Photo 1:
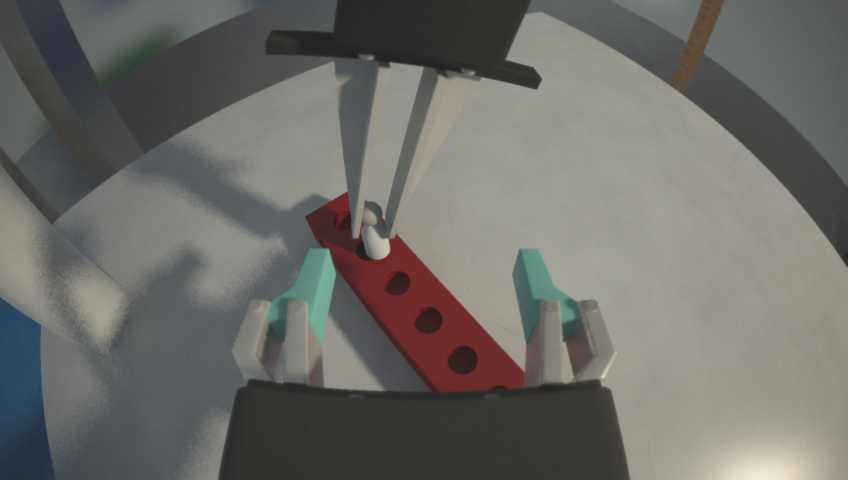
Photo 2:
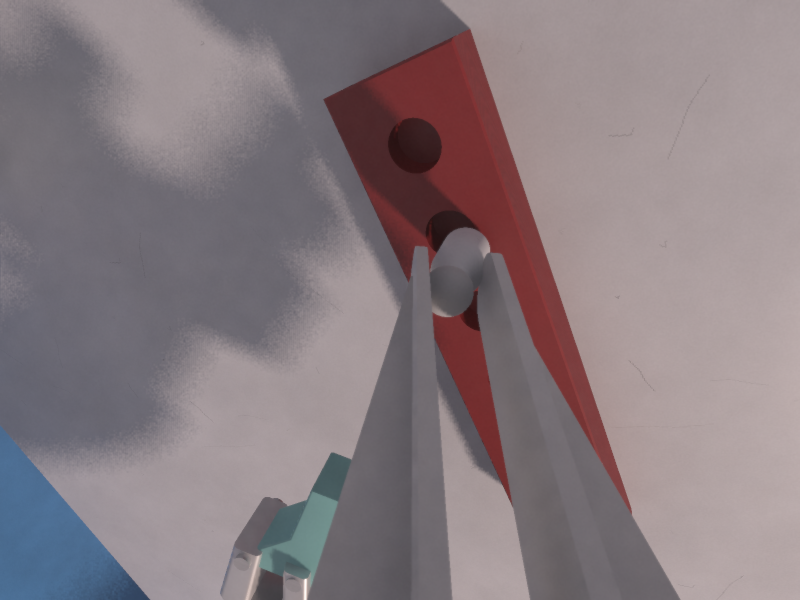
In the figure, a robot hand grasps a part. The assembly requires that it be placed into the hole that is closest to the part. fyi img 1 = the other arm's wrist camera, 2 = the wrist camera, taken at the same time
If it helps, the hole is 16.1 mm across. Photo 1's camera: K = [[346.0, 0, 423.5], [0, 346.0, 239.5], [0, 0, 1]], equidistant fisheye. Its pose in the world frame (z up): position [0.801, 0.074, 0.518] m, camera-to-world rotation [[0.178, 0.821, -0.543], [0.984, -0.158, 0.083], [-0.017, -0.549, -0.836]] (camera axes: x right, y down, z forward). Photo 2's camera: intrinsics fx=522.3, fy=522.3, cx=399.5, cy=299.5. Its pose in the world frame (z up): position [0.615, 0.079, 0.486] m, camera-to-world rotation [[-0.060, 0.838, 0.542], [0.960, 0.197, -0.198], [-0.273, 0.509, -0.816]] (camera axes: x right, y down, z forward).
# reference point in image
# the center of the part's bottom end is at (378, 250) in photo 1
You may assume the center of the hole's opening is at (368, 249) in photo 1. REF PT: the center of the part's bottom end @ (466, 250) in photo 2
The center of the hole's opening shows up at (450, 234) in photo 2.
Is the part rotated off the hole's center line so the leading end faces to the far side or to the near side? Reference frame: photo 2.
Far side
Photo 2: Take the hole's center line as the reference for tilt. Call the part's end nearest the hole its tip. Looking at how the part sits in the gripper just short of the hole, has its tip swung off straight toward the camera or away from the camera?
Its tip has swung 6° away from the camera.
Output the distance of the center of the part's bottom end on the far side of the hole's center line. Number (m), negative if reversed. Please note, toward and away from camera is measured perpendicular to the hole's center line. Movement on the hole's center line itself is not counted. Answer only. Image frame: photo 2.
0.002
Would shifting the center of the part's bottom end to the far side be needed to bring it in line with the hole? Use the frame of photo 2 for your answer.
No
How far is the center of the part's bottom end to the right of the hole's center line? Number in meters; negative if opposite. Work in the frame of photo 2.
0.006
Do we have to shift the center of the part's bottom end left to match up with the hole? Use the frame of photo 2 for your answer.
Yes
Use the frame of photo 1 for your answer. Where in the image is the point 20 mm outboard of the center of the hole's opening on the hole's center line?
(363, 231)
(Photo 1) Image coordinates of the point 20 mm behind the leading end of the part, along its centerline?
(373, 228)
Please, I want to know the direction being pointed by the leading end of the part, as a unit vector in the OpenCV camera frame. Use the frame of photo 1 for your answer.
[0.03, 0.64, 0.77]
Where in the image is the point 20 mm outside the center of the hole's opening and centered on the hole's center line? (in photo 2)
(436, 263)
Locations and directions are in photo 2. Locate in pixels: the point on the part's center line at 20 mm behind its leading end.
(455, 274)
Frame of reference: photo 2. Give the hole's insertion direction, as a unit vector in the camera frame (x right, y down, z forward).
[0.27, -0.51, 0.82]
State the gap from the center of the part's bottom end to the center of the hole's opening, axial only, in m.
0.002 m
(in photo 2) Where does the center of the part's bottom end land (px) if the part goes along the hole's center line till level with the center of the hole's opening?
(467, 246)
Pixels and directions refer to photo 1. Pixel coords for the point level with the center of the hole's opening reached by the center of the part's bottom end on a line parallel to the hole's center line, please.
(378, 252)
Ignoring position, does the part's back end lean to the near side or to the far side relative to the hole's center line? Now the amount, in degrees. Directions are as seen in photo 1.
Far side, 6 degrees
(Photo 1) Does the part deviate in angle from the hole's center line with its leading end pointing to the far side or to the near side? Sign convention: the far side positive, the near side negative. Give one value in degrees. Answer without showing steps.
-6
